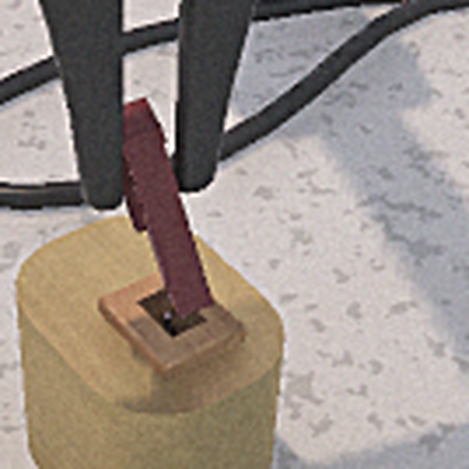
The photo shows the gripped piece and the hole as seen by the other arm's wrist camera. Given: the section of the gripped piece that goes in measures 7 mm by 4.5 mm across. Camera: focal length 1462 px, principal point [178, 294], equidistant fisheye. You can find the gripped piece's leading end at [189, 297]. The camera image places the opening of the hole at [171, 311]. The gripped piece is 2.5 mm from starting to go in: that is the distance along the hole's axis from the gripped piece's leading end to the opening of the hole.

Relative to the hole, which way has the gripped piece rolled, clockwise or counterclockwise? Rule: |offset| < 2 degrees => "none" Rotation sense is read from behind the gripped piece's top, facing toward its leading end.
Clockwise

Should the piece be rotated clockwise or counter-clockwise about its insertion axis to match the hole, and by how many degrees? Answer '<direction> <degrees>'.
counter-clockwise 21

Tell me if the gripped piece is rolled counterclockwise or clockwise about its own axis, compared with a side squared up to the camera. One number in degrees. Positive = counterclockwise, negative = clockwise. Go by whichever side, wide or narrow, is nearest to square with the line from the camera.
4

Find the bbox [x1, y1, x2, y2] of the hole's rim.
[136, 285, 207, 338]

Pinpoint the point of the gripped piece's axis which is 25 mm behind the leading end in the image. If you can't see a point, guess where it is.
[132, 120]

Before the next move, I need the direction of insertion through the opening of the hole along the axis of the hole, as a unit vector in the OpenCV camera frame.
[-0.02, 0.73, 0.69]

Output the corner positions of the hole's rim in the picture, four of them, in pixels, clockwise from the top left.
[136, 301], [170, 285], [207, 320], [173, 338]

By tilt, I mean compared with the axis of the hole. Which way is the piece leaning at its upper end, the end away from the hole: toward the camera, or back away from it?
Back away from it

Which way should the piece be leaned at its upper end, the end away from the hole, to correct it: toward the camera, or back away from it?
Toward the camera

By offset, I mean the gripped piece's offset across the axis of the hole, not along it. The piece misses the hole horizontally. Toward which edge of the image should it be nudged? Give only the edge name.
left

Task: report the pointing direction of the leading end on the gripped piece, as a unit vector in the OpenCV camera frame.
[0.26, 0.79, 0.56]

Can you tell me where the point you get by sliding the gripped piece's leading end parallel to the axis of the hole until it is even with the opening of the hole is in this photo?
[189, 312]

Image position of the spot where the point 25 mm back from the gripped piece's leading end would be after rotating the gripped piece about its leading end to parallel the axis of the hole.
[195, 130]
